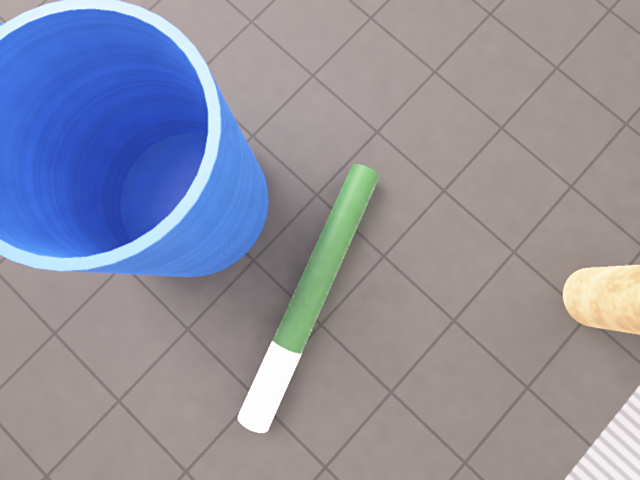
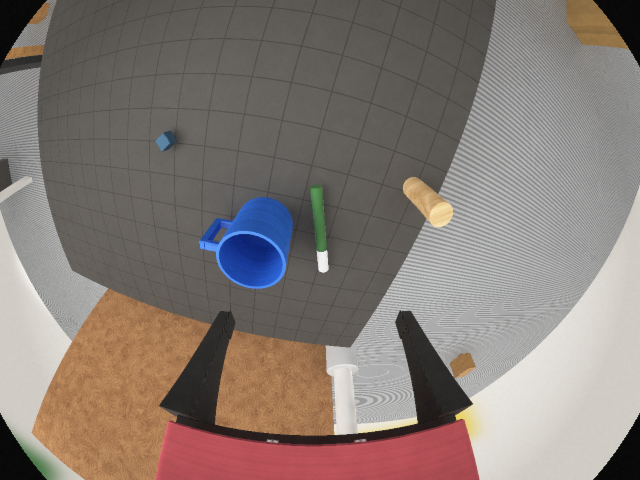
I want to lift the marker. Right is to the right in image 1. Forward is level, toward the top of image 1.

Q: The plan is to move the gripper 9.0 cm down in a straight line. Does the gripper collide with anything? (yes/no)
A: no
